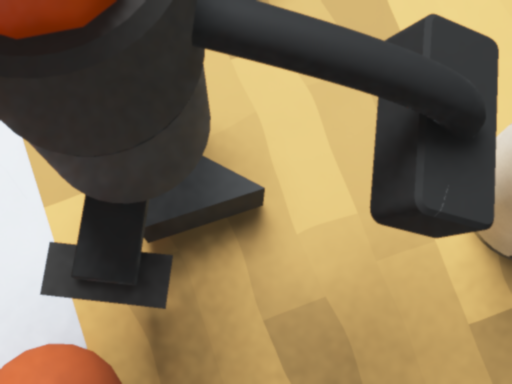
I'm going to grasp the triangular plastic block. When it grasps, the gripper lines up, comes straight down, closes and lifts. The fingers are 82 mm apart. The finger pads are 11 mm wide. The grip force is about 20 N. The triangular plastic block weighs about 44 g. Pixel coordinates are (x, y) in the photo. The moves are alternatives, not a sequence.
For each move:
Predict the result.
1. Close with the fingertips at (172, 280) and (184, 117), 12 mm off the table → It's held firmly, and lifts cleanly.
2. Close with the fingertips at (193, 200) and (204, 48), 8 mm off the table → A finger hits the triangular plastic block on the way in.
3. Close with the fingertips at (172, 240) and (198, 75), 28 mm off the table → It's held firmly, and lifts cleanly.
